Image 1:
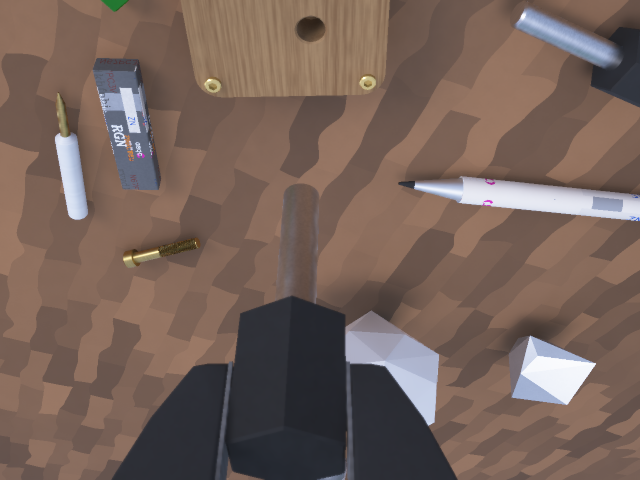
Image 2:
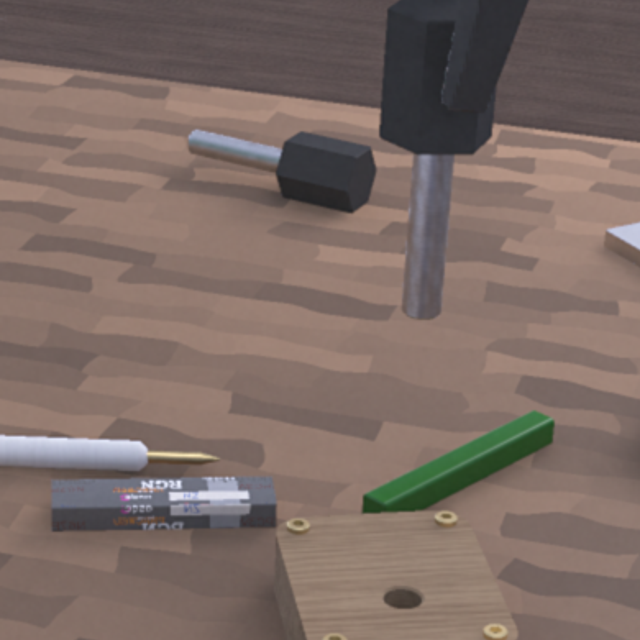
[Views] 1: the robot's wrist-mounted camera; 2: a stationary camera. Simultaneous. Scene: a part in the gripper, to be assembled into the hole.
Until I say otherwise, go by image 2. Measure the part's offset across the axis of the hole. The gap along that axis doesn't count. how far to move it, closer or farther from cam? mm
closer, 1.6 mm

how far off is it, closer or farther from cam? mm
farther, 1.6 mm

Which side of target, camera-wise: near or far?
Far.
